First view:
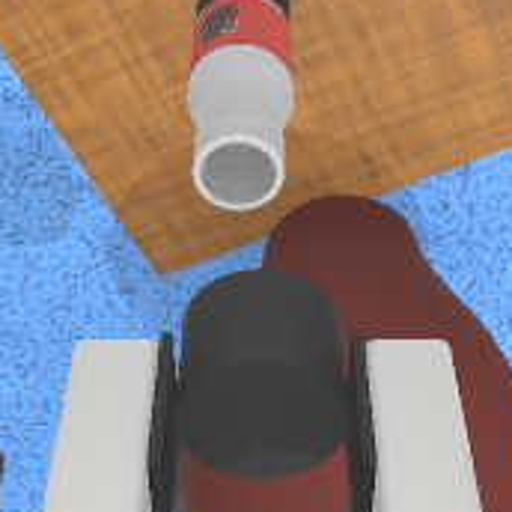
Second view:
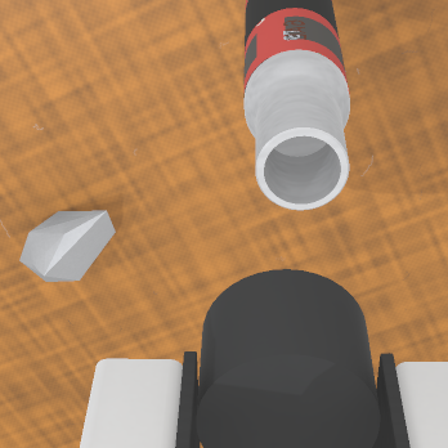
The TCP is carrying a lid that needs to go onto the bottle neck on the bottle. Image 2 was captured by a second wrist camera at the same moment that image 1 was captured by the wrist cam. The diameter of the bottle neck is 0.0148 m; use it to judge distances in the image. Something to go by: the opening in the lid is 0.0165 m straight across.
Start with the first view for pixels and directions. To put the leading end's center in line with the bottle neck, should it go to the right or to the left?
Left
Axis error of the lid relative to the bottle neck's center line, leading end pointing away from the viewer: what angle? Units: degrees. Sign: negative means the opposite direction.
0
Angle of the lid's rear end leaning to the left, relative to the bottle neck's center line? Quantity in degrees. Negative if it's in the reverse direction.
0
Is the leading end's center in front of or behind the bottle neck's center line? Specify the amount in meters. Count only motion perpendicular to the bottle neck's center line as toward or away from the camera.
0.0025 m in front
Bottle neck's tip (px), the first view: x=238, y=174
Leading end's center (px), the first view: x=261, y=328
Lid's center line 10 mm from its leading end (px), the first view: x=261, y=383
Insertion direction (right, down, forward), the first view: [0.00, -0.61, 0.79]
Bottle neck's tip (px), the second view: x=302, y=170
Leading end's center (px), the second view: x=284, y=335
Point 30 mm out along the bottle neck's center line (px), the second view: x=311, y=281
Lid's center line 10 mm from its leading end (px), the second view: x=286, y=387
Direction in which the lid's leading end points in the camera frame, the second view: [0.03, -0.61, 0.79]
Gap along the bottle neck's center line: 0.0384 m
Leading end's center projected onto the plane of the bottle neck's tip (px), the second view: x=278, y=184
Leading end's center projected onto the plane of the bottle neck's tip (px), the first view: x=261, y=161
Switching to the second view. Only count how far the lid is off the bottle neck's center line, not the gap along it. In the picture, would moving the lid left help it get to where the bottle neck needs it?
No
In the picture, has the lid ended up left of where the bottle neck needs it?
Yes
